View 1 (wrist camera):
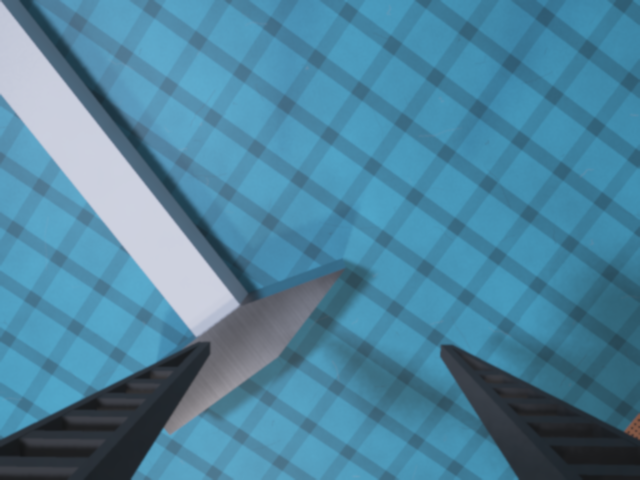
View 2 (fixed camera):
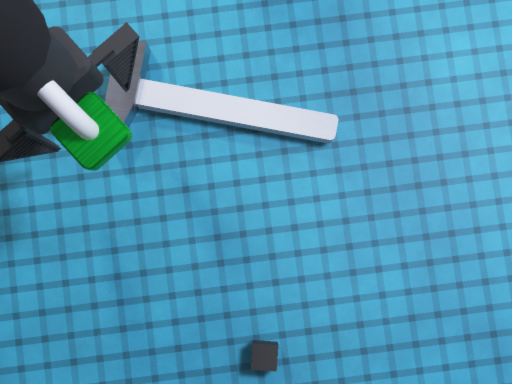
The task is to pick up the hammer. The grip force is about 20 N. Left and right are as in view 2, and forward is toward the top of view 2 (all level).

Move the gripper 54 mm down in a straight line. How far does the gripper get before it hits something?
About 43 mm
